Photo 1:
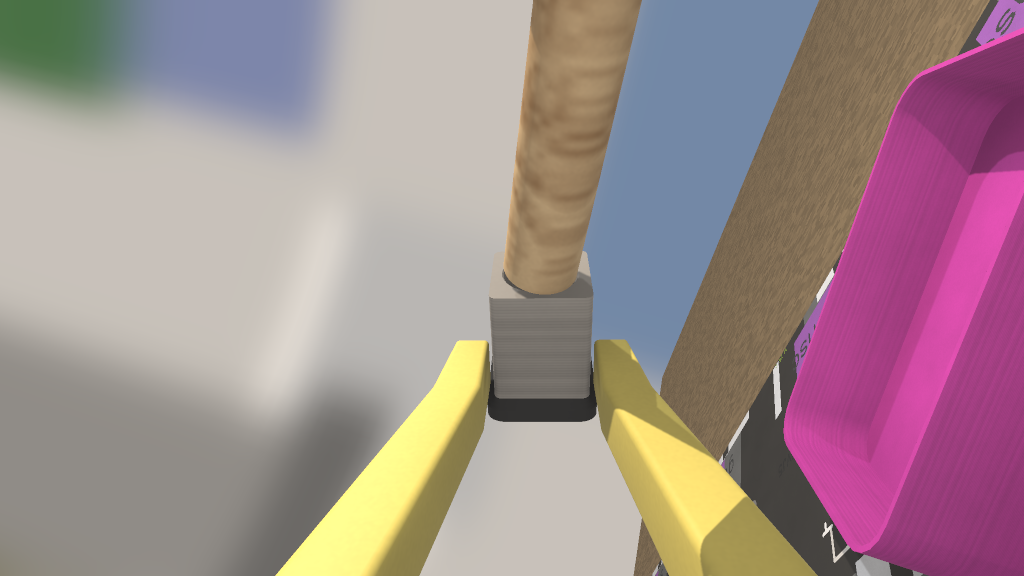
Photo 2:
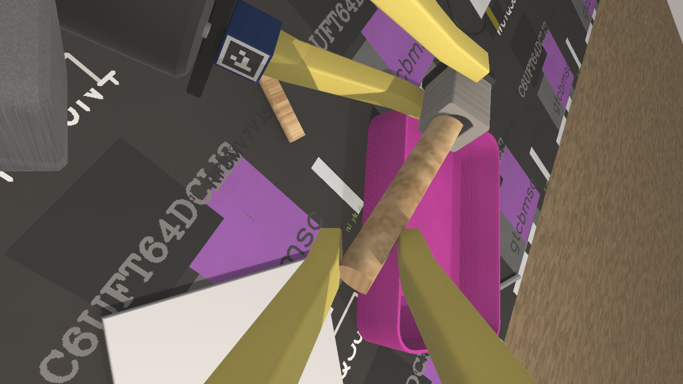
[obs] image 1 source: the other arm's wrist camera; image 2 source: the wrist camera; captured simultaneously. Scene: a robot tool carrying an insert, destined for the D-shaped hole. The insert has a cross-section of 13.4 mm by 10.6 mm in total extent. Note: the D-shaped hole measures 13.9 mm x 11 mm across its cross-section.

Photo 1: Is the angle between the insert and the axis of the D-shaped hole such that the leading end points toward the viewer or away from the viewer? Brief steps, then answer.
If it were straight, the insert would be seen about 62° from end-on
It's seen about 47° from end-on
Its tail end leans 62 - 47 = 15° toward the viewer, so its leading end points away from the viewer
Answer: away

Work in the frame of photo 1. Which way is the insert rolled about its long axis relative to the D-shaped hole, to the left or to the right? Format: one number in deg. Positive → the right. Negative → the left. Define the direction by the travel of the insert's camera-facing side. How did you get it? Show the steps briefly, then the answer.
Across its leading end, its midline runs from [506, 274] to [573, 260]
Matched to the D-shaped hole, that would run from [503, 264] to [576, 271]
So it's rolled about 24° to the right
Answer: +24

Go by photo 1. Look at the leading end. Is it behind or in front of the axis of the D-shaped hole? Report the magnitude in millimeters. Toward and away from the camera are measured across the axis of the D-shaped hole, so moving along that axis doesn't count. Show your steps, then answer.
Photo 1: leading end at [540, 267], D-shaped hole at [540, 273]
Photo 2: leading end at [447, 130], D-shaped hole at [452, 129]
Let g be the gap along the axis, d the offset away from photo 1's camera, and s the offset to the right in photo 1
s ≈ 0.0 mm
In photo 1 it looks 1.0 mm out along the axis: 0.88 g + 0.48 d = 1.0
In photo 2 it looks -1.5 mm across the axis (right is positive): 0.78 d - 0.62 s = -1.5
Solving: g = 2.2 mm, d = -1.9 mm
Answer: 1.9 mm in front

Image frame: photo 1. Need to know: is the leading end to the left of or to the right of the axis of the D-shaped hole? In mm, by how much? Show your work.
Leading end at [540, 267], D-shaped hole at [540, 273]
Gap along the axis ≈ 2.2 mm
Pushed straight in, it lands at [540, 278]
Its miss has a component of 0.2 px to the left
Scale that way ≈ 5.44 px/mm
Offset = 0.2 / 5.44 = 0.0 mm
Answer: 0.0 mm

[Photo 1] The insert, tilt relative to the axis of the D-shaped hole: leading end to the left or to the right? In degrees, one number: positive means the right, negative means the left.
-8

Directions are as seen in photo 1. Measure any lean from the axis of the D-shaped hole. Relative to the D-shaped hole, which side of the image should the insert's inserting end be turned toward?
Right
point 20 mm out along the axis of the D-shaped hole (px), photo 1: [539, 168]
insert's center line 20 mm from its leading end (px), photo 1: [556, 176]
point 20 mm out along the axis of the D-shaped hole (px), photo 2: [447, 173]
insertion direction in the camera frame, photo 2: [0.23, -0.81, 0.54]
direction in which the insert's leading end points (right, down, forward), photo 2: [0.51, -0.70, 0.49]
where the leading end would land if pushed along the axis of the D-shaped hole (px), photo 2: [448, 126]

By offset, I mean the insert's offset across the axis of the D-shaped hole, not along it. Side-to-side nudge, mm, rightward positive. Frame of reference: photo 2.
1.5 mm
